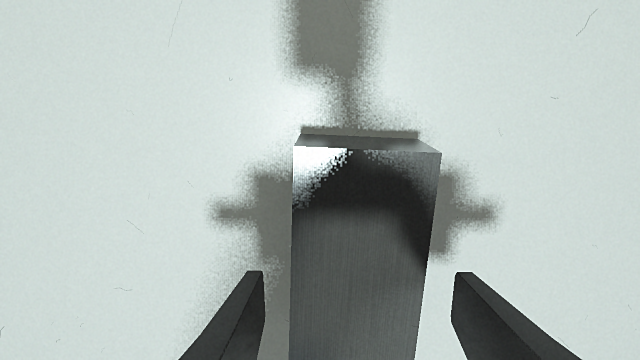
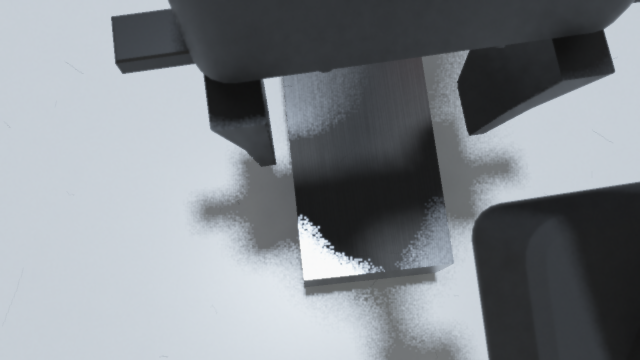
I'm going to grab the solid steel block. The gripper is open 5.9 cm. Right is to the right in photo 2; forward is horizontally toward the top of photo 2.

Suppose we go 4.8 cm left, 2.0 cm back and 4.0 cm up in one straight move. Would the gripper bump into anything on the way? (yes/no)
no
